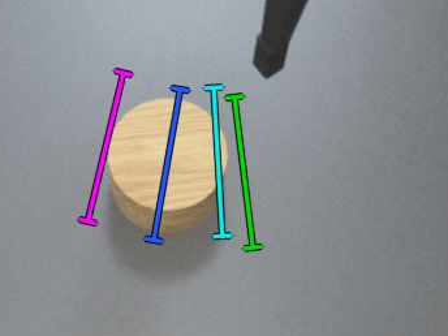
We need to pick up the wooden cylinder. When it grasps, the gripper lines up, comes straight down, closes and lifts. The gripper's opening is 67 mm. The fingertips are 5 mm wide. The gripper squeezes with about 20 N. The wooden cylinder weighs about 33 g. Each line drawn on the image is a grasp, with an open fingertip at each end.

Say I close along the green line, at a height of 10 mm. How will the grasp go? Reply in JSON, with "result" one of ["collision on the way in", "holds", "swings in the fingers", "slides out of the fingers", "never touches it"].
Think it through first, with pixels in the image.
Open fingertips: (234, 97) and (252, 247)
Way in: clear.
Between the pads: nothing. They close 5 mm to the side of it.
Answer: {"result": "never touches it"}
